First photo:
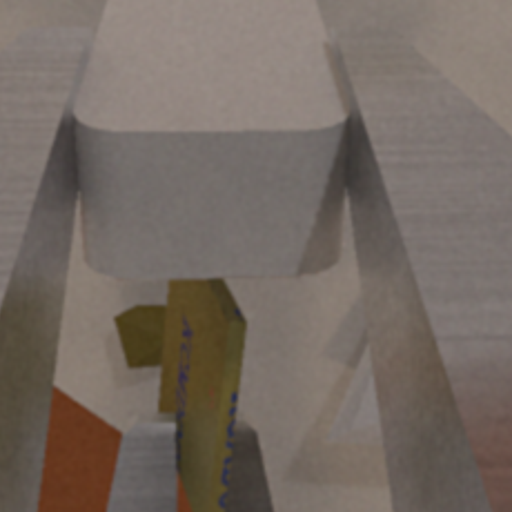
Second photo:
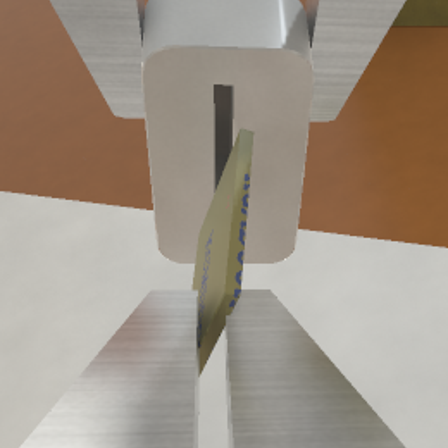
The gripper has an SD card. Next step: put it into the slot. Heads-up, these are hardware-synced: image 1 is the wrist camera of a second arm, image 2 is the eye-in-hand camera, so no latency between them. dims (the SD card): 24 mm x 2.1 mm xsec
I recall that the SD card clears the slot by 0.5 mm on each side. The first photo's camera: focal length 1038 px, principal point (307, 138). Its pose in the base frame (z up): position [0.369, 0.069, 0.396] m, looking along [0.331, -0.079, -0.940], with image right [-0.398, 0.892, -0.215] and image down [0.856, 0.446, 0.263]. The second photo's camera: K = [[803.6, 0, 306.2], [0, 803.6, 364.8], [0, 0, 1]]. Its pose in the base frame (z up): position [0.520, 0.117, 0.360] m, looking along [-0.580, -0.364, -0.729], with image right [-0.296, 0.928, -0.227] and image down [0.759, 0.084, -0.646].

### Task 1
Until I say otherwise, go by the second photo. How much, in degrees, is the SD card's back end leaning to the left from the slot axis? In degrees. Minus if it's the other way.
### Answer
6
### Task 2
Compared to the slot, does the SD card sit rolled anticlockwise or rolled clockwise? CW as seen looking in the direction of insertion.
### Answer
Clockwise
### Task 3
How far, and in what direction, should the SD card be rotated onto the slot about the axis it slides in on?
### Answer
16 degrees counterclockwise
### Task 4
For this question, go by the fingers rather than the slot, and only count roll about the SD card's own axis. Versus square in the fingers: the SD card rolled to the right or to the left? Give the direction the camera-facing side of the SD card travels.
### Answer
Right
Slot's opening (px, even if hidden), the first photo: (207, 192)
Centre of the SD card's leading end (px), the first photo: (208, 264)
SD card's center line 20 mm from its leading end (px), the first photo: (194, 400)
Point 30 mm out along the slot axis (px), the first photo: (209, 404)
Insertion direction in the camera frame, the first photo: [0.03, -0.91, -0.41]
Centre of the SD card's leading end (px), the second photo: (224, 185)
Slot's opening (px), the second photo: (223, 148)
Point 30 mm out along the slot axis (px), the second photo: (227, 285)
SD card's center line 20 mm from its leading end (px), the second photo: (214, 280)
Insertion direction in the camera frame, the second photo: [-0.08, -0.82, 0.57]
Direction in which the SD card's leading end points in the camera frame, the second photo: [0.02, -0.82, 0.57]
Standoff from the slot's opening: 9 mm
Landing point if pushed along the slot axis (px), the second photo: (223, 146)
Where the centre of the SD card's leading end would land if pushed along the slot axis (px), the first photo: (207, 194)
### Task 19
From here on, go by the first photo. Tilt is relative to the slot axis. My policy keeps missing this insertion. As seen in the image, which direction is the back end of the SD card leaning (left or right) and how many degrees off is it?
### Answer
Left, 6 degrees
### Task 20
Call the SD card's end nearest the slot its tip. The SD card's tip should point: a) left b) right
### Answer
a
